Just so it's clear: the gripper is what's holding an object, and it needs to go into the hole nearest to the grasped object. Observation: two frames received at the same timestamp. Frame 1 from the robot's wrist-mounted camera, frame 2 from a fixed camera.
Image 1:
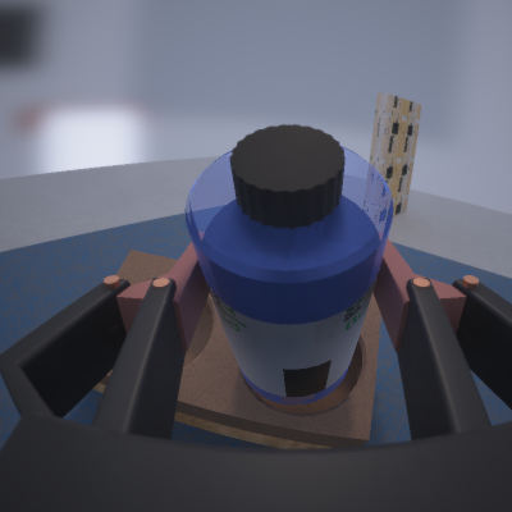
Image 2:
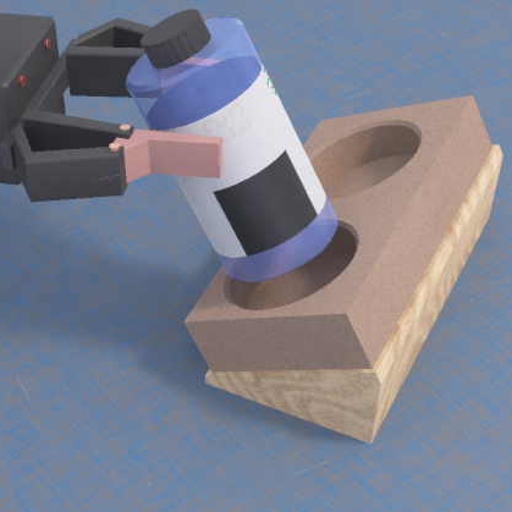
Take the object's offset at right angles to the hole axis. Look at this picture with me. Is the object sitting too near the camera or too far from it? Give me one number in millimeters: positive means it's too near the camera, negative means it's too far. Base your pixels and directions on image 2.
-5 mm
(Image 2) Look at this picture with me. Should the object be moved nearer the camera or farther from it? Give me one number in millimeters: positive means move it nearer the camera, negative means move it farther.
+5 mm
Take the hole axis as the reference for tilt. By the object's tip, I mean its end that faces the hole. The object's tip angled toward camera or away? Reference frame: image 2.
toward
